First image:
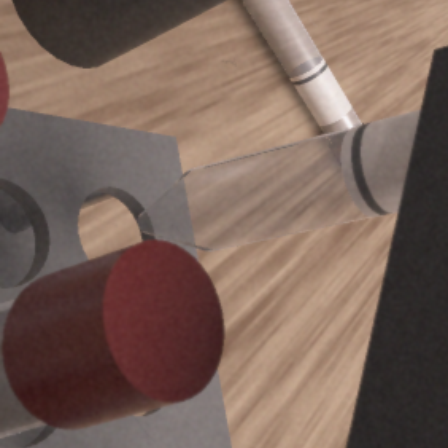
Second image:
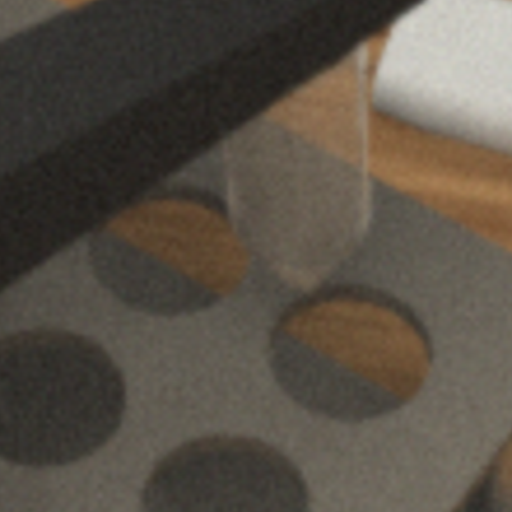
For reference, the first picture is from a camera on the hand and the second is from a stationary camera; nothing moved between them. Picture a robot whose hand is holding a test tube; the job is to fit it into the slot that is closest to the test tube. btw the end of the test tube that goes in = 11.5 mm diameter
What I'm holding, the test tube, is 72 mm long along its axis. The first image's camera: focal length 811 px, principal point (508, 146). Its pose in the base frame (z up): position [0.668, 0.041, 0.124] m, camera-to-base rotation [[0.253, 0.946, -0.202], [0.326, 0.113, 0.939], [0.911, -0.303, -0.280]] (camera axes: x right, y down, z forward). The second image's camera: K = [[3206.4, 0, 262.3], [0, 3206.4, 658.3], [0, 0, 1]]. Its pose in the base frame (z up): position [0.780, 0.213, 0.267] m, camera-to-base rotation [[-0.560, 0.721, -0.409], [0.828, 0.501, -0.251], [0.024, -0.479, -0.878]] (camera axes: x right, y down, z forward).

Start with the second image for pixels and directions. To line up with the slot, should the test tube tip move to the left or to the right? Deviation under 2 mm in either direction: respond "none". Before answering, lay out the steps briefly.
Leading end at (304, 275), slot at (349, 351)
Gap along the axis ≈ 9.0 mm
Pushed straight in, it lands at (300, 335)
Its miss has a component of 50.1 px to the left
Scale that way ≈ 11.43 px/mm
Offset = 50.1 / 11.43 = 4.4 mm
Final answer: Right
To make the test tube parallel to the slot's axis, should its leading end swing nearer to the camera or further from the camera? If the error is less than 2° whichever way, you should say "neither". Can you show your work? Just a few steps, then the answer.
Leading end at (304, 275)
20 mm back along its center line: (295, 143)
If it were straight, that would be at (313, 129)
The difference has a component of 14.7 px nearer to the camera
At about 10.04 px/mm, that's 14.7 / 10.04 = 1.5 mm
Its back end leans asin(1.5 / 20) = 4° that way, so its leading end points further from the camera
Final answer: Nearer
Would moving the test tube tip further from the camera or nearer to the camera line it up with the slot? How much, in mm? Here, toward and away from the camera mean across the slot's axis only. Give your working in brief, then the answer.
The second image: leading end at (304, 275), slot at (349, 351)
The first image: leading end at (145, 223), slot at (118, 233)
Let g be the gap along the axis, d the offset away from the second image's camera, and s the offset to the right in the second image
s ≈ -4.4 mm
In the second image it looks 6.1 mm out along the axis: 0.56 g + 0.83 d + 0.01 s = 6.1
In the first image it looks 3.6 mm out along the axis: 0.74 g - 0.17 d + 0.65 s = 3.6
Solving: g = 9.0 mm, d = 1.3 mm
Final answer: Nearer, 1.3 mm
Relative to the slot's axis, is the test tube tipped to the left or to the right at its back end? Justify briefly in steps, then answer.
Leading end at (304, 275)
20 mm back along its center line: (295, 143)
If it were straight, that would be at (313, 129)
The difference has a component of 16.9 px to the left
At about 12.56 px/mm, that's 16.9 / 12.56 = 1.3 mm
Its back end leans asin(1.3 / 20) = 4° that way, so its leading end points to the right
Final answer: Left
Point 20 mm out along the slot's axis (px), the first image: (229, 194)
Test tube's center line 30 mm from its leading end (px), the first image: (329, 180)
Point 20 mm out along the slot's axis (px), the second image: (361, 214)
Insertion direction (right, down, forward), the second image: [-0.02, 0.48, 0.88]
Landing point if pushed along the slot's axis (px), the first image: (95, 240)
